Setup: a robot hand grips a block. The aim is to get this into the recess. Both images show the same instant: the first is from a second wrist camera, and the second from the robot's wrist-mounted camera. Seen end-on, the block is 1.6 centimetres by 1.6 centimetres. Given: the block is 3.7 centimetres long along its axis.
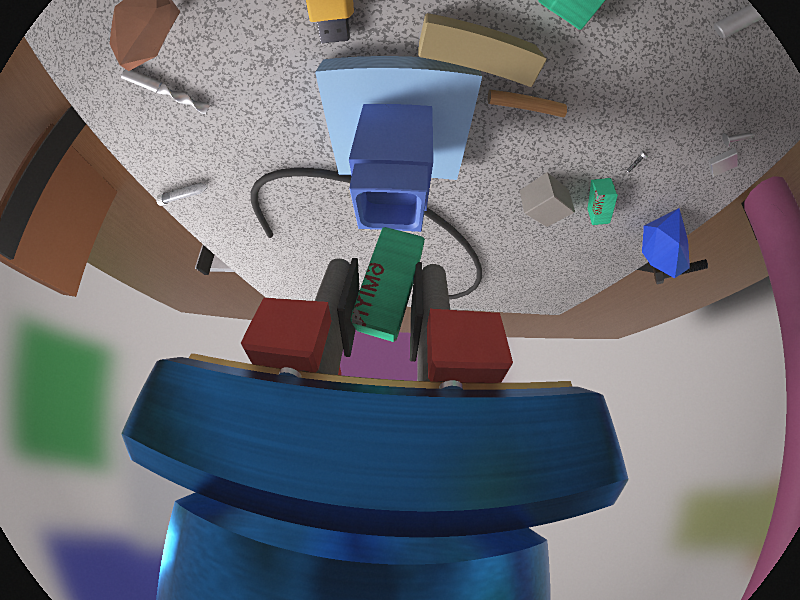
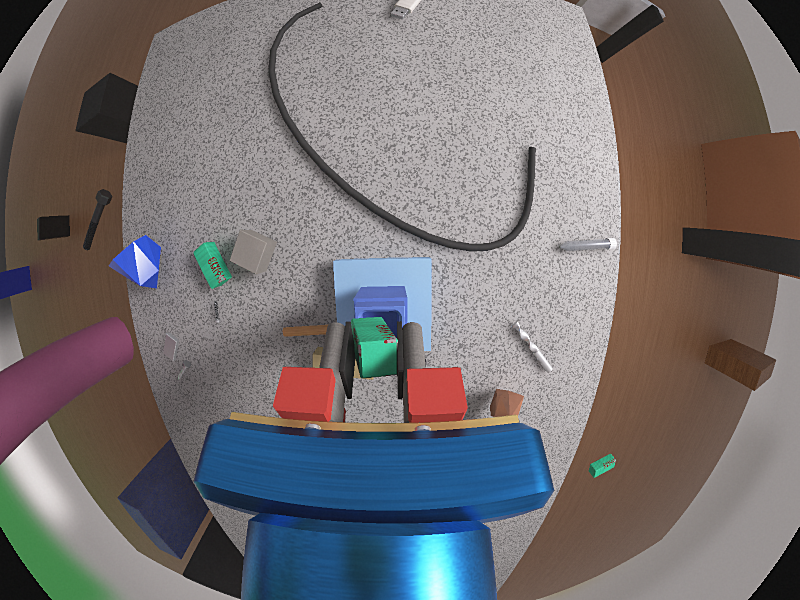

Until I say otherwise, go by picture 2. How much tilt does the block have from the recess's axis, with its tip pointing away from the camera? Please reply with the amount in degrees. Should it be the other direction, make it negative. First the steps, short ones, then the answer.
Tip at (366, 332)
30 mm back along its center line: (376, 353)
If it were straight, that would be at (360, 355)
The difference has a component of 3.8 px nearer to the camera
At about 2.16 px/mm, that's 3.8 / 2.16 = 1.8 mm
Its tail end leans asin(1.8 / 30) = 3° that way, so its tip points further from the camera
=> +3
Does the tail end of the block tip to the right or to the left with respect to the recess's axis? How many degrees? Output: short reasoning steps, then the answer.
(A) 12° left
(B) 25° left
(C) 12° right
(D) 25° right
Tip at (366, 332)
30 mm back along its center line: (376, 353)
If it were straight, that would be at (360, 355)
The difference has a component of 15.2 px to the right
At about 2.38 px/mm, that's 15.2 / 2.38 = 6.4 mm
Its tail end leans asin(6.4 / 30) = 12° that way, so its tip points to the left
=> C
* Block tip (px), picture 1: (403, 241)
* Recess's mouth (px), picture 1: (388, 212)
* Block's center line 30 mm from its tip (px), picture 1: (379, 314)
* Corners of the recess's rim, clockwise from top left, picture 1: (358, 193), (418, 196), (415, 228), (364, 225)
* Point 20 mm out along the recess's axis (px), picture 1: (384, 257)
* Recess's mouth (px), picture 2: (380, 330)
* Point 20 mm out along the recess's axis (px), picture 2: (378, 343)
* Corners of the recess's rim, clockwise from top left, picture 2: (359, 312), (399, 311), (400, 348), (362, 349)
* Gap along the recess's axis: 11.0 mm
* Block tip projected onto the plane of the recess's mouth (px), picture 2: (368, 325)
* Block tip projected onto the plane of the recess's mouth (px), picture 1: (404, 217)
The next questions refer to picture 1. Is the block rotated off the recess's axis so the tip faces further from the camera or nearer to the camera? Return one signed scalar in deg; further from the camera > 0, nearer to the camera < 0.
-1
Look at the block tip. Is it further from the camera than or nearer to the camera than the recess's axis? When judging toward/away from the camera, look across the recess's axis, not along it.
Further
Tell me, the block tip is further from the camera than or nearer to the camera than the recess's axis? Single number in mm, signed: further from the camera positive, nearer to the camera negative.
+2.9
